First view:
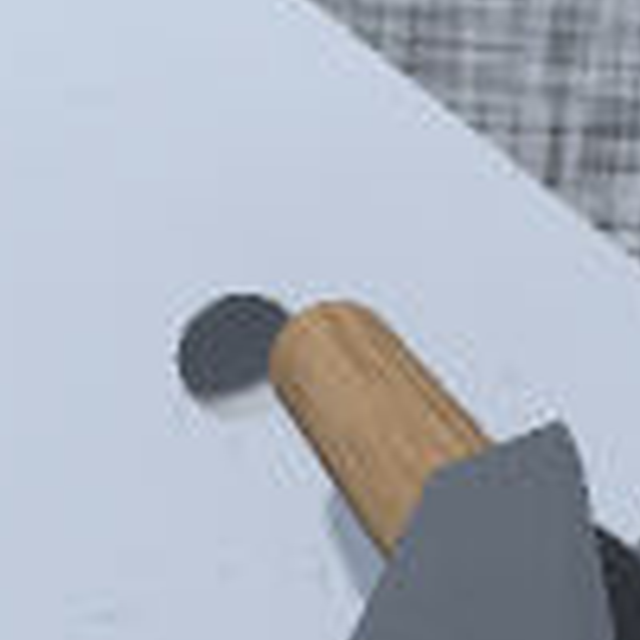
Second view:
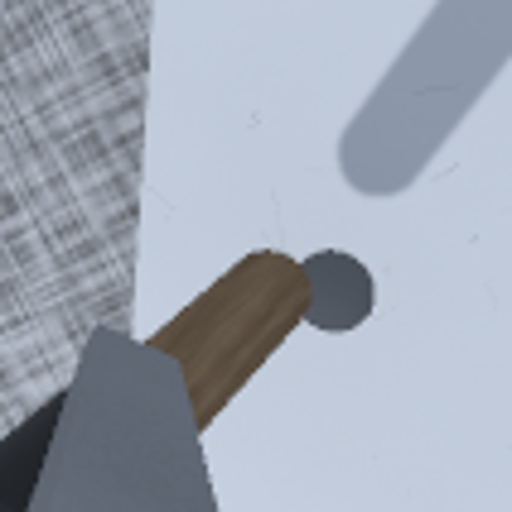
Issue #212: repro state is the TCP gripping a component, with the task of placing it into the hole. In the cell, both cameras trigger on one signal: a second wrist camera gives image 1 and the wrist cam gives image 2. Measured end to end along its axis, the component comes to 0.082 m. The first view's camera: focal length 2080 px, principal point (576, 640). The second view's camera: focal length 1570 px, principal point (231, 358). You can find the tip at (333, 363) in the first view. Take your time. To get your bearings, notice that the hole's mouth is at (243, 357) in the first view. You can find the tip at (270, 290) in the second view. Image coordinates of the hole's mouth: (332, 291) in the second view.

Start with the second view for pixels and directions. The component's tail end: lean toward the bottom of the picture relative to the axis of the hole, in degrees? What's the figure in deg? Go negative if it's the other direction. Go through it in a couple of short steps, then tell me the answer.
Tip at (270, 290)
30 mm back along its center line: (193, 365)
If it were straight, that would be at (191, 365)
The difference has a component of 0.1 px toward the bottom of the picture
At about 9.06 px/mm, that's 0.1 / 9.06 = 0.0 mm
Its tail end leans asin(0.0 / 30) = 0° that way
Answer: 0
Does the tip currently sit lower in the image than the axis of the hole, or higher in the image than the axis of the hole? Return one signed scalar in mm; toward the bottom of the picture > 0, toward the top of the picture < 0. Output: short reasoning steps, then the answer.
Tip at (270, 290), hole at (332, 291)
Gap along the axis ≈ 12.0 mm
Pushed straight in, it lands at (296, 265)
Its miss has a component of 22.6 px toward the top of the picture
Scale that way ≈ 7.49 px/mm
Offset = 22.6 / 7.49 = 3.0 mm
Answer: -3.0
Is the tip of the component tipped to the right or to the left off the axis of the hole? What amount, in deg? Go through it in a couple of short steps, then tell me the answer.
Tip at (270, 290)
30 mm back along its center line: (193, 365)
If it were straight, that would be at (191, 365)
The difference has a component of 2.6 px to the right
At about 9.2 px/mm, that's 2.6 / 9.2 = 0.3 mm
Its tail end leans asin(0.3 / 30) = 1° that way, so its tip points to the left
Answer: left, 1°
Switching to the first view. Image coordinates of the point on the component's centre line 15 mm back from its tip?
(376, 418)
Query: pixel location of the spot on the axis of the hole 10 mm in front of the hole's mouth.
(265, 389)
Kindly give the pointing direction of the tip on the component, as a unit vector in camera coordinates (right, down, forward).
[-0.31, -0.38, 0.87]
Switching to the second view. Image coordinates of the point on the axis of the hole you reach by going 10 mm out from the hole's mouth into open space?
(313, 312)
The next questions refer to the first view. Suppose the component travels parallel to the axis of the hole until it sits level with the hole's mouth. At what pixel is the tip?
(302, 326)
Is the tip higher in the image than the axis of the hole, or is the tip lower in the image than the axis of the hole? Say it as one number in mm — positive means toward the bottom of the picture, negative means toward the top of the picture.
-2.2
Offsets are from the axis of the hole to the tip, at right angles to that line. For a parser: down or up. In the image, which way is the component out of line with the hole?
up
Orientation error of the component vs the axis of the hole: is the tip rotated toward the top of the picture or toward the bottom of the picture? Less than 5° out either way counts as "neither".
neither
